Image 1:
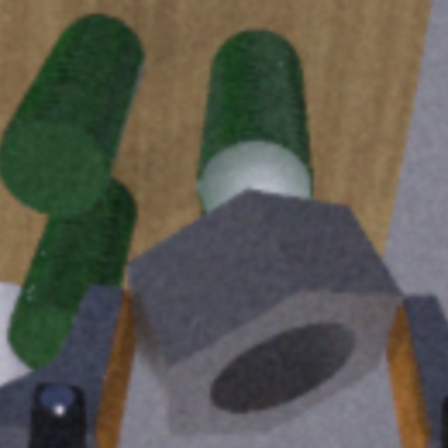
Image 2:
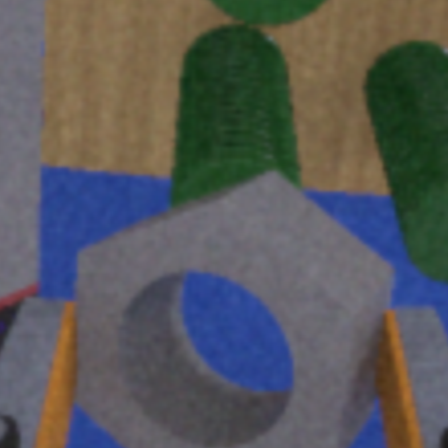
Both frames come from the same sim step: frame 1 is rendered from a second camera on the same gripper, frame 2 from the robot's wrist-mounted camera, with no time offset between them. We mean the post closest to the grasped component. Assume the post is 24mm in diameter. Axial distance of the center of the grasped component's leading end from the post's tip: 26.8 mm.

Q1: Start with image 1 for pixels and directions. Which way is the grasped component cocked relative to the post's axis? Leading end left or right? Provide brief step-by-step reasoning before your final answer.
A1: Leading end at [236, 273]
20 mm back along its center line: [283, 368]
If it were straight, that would be at [233, 351]
The difference has a component of 50.7 px right
At about 6.51 px/mm, that's 50.7 / 6.51 = 7.8 mm
Its tail end leans asin(7.8 / 20) = 23° that way, so its leading end points left
Final answer: Left
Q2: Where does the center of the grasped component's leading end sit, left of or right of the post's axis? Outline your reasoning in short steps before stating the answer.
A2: Leading end at [236, 273], post at [255, 190]
Gap along the axis ≈ 26.8 mm
Pushed straight on, it lands at [240, 192]
Its miss has a component of 15.0 px left
Scale that way ≈ 5.1 px/mm
Offset = 15.0 / 5.1 = 2.9 mm
Final answer: Left
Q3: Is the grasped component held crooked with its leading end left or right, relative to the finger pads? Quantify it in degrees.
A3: Left, 23 degrees
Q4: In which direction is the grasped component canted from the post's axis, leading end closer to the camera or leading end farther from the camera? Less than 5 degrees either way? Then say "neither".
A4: Closer
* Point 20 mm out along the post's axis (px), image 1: [254, 248]
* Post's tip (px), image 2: [236, 218]
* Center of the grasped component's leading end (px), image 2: [258, 314]
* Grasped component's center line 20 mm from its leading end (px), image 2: [203, 361]
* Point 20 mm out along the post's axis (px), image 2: [237, 289]
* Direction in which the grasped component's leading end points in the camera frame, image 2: [0.40, -0.04, 0.91]
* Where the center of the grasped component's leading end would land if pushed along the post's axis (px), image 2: [254, 216]
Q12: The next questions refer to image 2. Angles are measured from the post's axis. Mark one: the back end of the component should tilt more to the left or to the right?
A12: right
